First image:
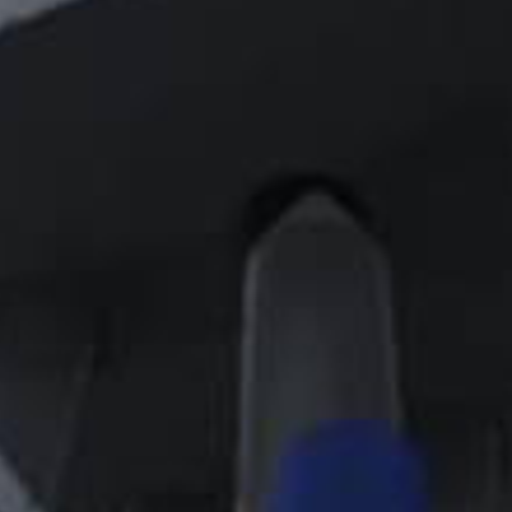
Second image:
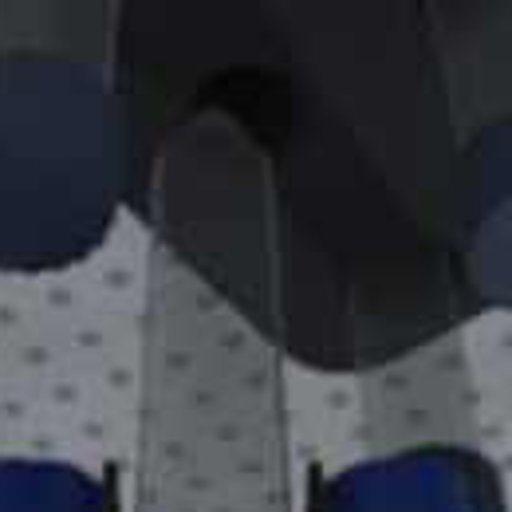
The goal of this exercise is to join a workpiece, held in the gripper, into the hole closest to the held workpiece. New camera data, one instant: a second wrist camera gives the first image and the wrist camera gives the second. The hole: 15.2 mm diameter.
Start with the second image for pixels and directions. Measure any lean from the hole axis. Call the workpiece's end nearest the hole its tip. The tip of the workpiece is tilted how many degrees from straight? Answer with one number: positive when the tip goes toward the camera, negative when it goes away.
-3.8°
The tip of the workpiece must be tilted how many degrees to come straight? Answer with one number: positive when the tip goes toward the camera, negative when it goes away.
+3.8°
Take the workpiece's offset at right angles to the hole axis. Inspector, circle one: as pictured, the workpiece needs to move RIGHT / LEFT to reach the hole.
Right
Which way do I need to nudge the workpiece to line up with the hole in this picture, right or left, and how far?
Right, 4.4 mm
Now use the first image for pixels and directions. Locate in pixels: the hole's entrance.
(306, 236)
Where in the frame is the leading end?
(316, 206)
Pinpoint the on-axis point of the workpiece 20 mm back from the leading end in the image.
(318, 314)
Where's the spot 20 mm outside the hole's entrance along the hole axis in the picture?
(295, 343)
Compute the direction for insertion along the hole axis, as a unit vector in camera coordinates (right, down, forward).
[0.06, -0.38, 0.92]
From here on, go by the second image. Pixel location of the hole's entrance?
(246, 119)
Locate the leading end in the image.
(213, 119)
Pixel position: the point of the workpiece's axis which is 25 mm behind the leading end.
(213, 235)
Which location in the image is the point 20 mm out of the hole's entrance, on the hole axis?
(249, 218)
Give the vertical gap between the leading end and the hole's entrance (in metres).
0.0003 m
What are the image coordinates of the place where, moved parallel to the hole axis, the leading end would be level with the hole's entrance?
(213, 117)
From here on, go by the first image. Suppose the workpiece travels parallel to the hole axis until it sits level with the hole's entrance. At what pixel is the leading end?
(316, 204)
